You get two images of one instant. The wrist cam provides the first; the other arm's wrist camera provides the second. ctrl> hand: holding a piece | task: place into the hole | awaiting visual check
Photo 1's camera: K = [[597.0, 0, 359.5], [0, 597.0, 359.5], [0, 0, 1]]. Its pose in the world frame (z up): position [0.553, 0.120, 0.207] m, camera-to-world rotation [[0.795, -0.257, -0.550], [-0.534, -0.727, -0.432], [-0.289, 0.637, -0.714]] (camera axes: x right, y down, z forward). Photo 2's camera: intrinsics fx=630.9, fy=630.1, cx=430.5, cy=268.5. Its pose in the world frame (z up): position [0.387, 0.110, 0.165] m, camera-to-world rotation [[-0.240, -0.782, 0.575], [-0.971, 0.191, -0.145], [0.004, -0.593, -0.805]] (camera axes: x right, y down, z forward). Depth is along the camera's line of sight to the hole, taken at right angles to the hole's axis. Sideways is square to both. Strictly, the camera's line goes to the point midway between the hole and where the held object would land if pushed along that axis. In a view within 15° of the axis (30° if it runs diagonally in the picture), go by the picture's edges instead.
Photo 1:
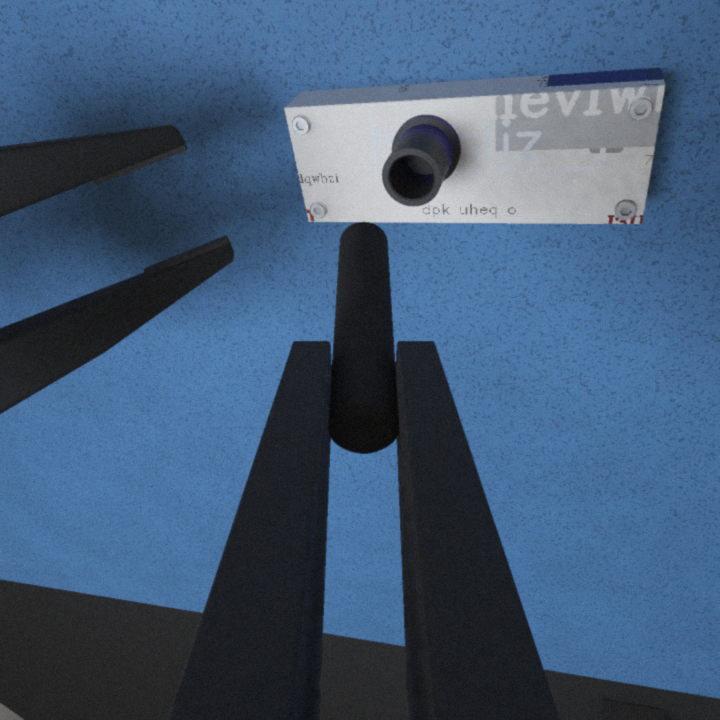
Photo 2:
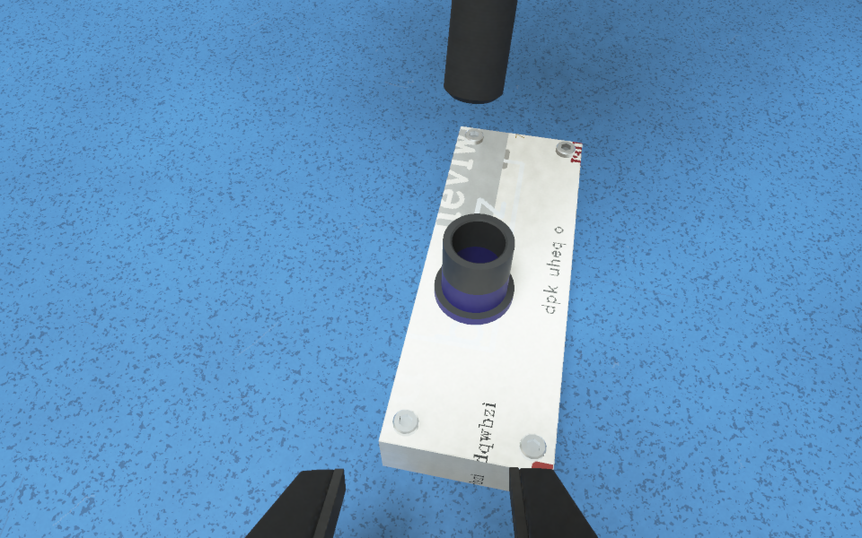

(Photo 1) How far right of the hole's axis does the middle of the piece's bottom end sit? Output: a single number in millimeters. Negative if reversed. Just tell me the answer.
-2.9

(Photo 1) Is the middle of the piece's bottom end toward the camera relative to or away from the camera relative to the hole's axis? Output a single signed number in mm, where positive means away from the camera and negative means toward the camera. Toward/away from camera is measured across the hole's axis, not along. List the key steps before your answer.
Photo 1: tip at (363, 241), hole at (411, 178)
Photo 2: tip at (472, 94), hole at (478, 240)
Let g be the gap along the axis, d the offset away from photo 1's camera, and s the offset to the right in photo 1
s ≈ -2.9 mm
In photo 1 it looks 18.0 mm out along the axis: 0.46 g + 0.89 d + 0.02 s = 18.0
In photo 2 it looks 28.2 mm out along the axis: 0.63 g - 0.47 d + 0.62 s = 28.2
Solving: g = 45.3 mm, d = -3.1 mm
Answer: -3.1

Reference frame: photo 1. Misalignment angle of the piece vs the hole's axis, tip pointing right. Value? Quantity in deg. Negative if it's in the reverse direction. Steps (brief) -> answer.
Tip at (363, 241)
50 mm back along its center line: (363, 381)
If it were straight, that would be at (285, 377)
The difference has a component of 69.7 px right
At about 5.58 px/mm, that's 69.7 / 5.58 = 12.5 mm
Its back end leans asin(12.5 / 50) = 14° that way, so its tip points left
Answer: -14

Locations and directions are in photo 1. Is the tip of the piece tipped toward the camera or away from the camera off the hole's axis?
away
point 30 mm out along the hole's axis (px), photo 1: (385, 226)
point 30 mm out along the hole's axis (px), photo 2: (487, 152)
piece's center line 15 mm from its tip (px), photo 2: (482, 14)
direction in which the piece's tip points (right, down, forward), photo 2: [-0.08, 0.79, 0.61]
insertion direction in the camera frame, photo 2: [0.00, 0.59, 0.81]
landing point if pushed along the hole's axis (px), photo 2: (462, 240)
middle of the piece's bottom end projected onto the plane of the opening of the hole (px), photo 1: (407, 165)

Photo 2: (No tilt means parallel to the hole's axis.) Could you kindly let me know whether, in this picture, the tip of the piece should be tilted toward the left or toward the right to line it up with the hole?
The tip should be tilted toward the right.

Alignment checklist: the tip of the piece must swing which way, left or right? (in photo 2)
right
